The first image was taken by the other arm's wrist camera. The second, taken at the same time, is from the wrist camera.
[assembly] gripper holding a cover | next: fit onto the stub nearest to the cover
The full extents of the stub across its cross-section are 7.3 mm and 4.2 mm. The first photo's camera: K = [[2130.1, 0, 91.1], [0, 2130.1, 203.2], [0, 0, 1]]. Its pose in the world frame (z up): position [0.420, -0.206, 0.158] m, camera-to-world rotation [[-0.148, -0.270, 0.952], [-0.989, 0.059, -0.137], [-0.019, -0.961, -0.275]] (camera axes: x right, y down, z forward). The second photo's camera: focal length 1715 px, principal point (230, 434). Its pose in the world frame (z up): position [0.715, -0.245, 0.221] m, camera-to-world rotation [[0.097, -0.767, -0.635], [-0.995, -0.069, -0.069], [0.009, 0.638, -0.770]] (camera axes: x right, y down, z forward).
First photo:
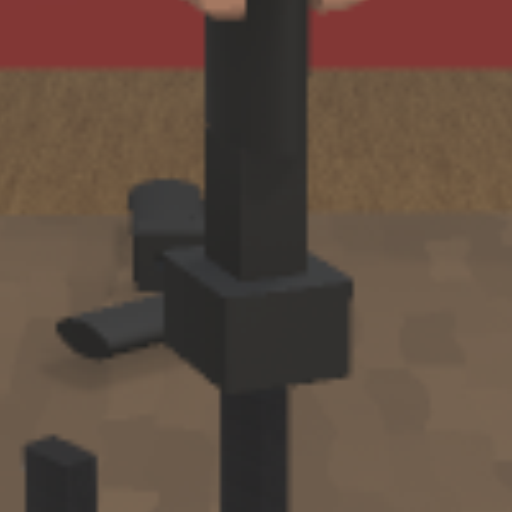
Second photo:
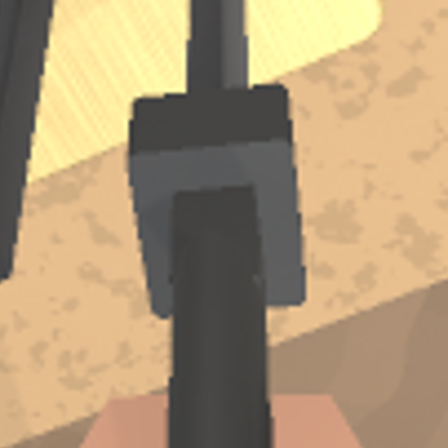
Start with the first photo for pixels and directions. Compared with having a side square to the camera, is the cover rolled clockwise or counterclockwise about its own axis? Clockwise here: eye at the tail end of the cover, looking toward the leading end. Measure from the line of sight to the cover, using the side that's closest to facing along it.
Counterclockwise
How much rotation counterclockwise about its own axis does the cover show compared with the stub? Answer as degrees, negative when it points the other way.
-19
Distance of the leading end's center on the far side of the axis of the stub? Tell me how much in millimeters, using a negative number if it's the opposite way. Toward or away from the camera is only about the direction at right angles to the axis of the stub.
0
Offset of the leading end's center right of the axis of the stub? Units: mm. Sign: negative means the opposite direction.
0
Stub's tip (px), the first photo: (255, 385)
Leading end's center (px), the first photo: (255, 360)
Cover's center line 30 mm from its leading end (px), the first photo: (255, 87)
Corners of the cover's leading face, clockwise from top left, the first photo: (160, 343), (282, 325), (354, 377), (225, 397)
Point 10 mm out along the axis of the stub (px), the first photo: (255, 297)
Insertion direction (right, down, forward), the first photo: [0.02, 0.96, 0.28]
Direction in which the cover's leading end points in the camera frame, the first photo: [0.02, 0.96, 0.27]
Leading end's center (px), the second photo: (219, 171)
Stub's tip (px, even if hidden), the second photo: (218, 155)
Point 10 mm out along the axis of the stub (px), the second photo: (219, 211)
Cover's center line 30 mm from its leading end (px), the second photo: (220, 361)
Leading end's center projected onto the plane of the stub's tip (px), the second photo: (218, 155)
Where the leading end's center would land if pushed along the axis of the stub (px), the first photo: (255, 385)
